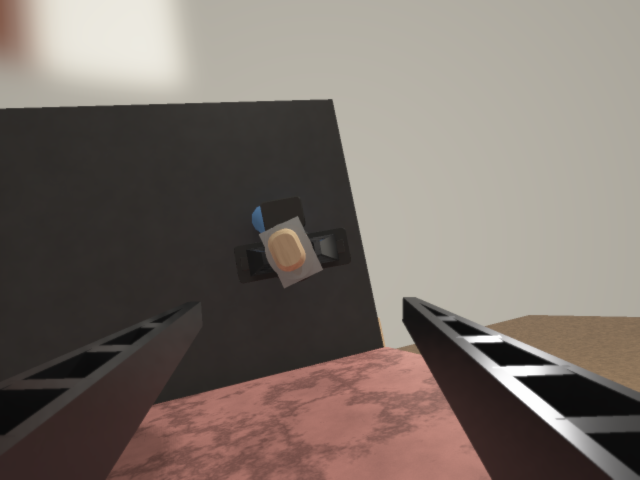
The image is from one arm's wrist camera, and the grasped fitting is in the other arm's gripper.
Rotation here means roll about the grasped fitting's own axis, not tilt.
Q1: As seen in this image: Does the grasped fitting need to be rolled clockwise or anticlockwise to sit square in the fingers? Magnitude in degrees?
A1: Clockwise, 15°
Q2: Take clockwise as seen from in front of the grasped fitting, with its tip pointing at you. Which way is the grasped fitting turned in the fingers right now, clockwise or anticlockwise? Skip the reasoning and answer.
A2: Anticlockwise
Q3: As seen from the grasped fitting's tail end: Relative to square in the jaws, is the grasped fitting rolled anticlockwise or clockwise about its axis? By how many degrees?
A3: Clockwise, 15°
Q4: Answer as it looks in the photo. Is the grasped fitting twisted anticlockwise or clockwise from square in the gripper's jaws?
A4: Anticlockwise
